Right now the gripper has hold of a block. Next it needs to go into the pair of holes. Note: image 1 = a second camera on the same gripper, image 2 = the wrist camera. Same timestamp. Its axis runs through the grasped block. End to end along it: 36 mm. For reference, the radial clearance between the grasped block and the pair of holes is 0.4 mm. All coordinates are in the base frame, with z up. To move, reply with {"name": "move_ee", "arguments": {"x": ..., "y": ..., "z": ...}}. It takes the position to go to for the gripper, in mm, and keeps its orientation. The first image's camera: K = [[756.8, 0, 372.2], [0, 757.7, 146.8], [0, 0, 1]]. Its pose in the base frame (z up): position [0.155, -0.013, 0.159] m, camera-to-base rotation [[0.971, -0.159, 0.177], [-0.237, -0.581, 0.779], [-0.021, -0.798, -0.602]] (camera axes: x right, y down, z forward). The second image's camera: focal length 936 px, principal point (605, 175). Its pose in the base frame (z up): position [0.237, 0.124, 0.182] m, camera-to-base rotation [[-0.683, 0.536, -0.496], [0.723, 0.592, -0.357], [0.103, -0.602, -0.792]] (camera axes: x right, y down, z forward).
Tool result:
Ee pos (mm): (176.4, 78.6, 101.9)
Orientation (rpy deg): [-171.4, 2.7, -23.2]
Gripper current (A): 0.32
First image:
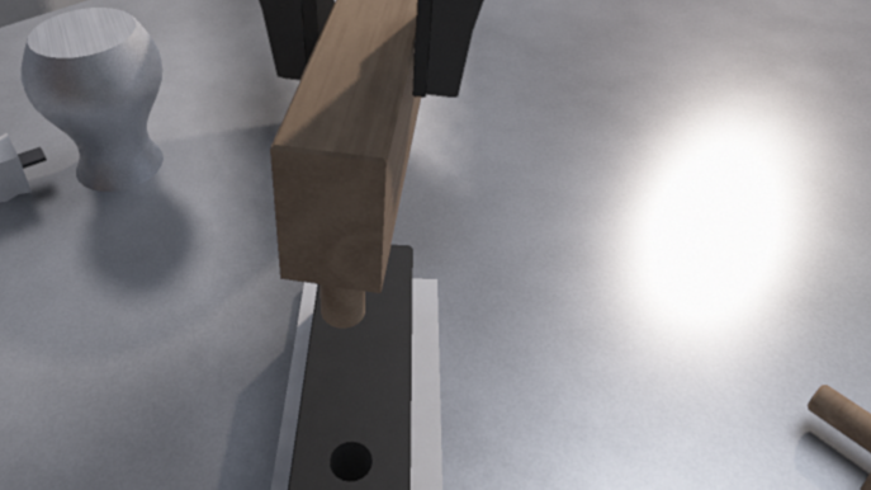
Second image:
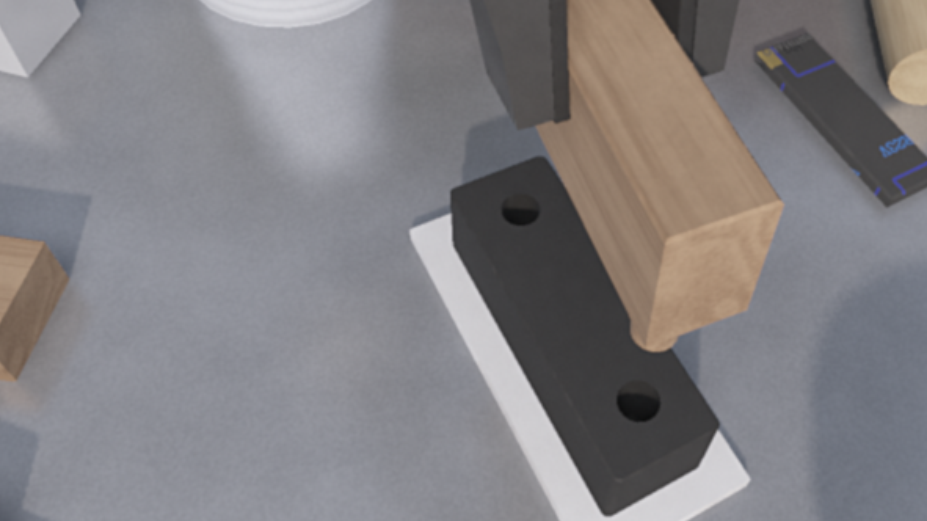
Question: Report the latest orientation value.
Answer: [-171.4, 2.7, -23.2]

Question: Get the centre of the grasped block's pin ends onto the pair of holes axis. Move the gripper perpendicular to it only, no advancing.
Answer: {"name": "move_ee", "arguments": {"x": 173.2, "y": 76.0, "z": 101.9}}
